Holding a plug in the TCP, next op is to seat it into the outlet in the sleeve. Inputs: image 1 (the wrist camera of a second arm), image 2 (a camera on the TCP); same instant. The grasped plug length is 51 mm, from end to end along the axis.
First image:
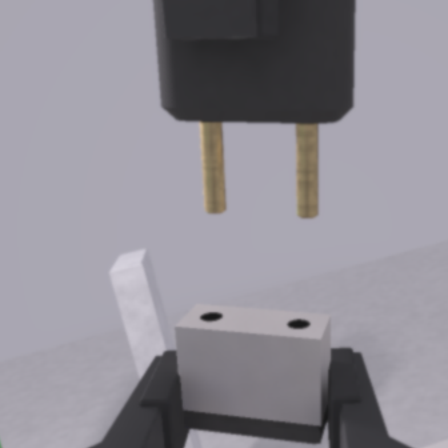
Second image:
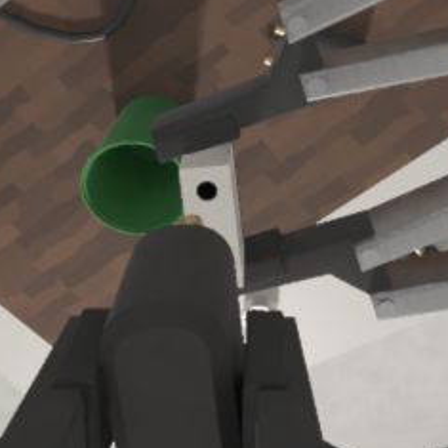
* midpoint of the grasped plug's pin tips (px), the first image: x=260, y=214
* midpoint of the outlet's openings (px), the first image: x=254, y=320
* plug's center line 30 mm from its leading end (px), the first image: x=256, y=57
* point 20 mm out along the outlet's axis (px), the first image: x=251, y=228
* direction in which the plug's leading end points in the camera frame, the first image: [0.00, 0.96, 0.28]
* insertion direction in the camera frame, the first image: [0.00, 0.96, 0.28]
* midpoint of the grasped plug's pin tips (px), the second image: x=198, y=266
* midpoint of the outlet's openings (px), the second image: x=211, y=229
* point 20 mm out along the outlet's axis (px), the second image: x=206, y=268
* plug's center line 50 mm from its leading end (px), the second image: x=172, y=422
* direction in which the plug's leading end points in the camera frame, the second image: [-0.01, -0.26, 0.96]
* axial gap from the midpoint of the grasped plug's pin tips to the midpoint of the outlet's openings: 22.7 mm
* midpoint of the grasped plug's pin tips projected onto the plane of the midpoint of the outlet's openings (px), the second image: x=205, y=223
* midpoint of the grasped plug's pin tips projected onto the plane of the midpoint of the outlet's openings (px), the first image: x=264, y=318

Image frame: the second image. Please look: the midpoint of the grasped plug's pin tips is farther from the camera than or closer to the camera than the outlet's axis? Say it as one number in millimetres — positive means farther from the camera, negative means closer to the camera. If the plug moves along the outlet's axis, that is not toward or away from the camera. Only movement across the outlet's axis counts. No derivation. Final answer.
-1.4

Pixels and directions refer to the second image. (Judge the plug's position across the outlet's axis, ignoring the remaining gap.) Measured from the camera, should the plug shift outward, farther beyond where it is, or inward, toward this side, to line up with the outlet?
Outward

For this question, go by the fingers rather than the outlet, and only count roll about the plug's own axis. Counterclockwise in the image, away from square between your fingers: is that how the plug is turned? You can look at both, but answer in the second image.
Yes

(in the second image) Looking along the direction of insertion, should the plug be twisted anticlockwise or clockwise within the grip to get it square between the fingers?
clockwise

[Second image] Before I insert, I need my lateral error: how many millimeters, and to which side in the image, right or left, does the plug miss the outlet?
1.6 mm, left
